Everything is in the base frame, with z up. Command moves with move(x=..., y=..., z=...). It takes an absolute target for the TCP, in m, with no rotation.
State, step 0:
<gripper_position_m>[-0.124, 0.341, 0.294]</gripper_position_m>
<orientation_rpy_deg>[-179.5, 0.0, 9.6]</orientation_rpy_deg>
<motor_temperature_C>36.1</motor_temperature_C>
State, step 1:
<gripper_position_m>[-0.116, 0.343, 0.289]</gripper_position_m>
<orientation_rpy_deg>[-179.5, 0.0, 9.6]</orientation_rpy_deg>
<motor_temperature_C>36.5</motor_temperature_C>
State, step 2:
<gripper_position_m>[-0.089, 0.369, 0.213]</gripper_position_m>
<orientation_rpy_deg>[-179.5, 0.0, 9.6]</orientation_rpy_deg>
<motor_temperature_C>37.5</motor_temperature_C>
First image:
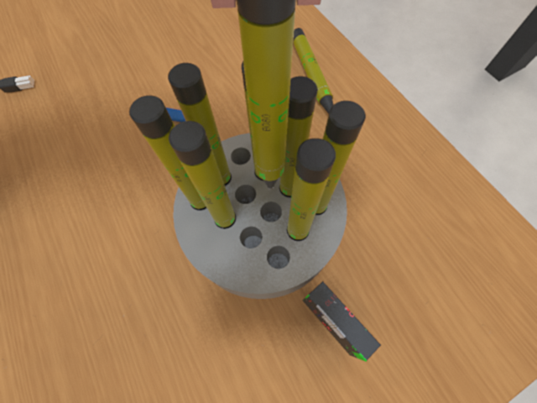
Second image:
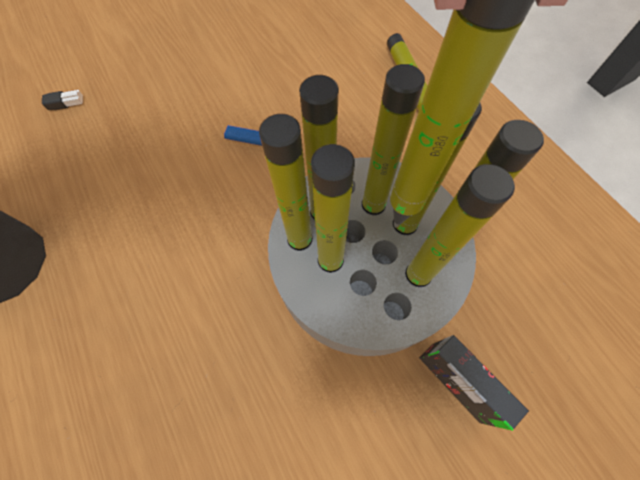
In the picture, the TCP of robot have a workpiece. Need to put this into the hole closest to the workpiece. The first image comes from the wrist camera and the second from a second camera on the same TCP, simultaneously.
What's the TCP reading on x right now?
-0.089 m

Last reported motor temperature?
37.5 C

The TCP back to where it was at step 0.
move(x=-0.124, y=0.341, z=0.294)
